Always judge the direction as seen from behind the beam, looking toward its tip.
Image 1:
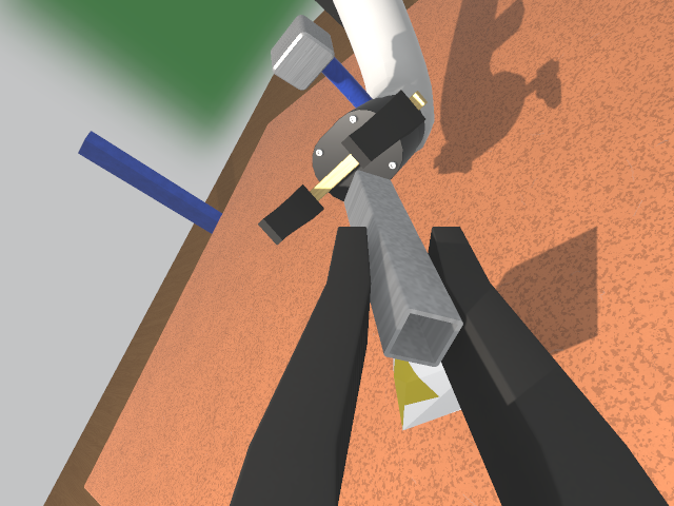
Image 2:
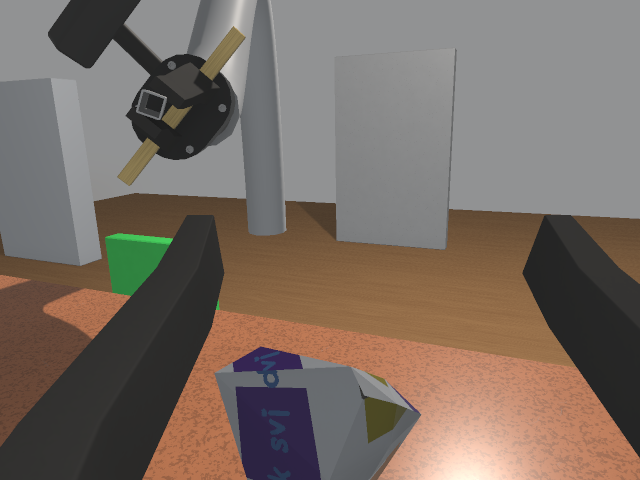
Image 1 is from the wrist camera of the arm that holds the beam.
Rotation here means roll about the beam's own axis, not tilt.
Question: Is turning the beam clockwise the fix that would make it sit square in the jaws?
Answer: No
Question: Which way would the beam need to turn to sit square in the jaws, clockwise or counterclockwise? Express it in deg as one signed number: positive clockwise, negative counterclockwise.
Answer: -20
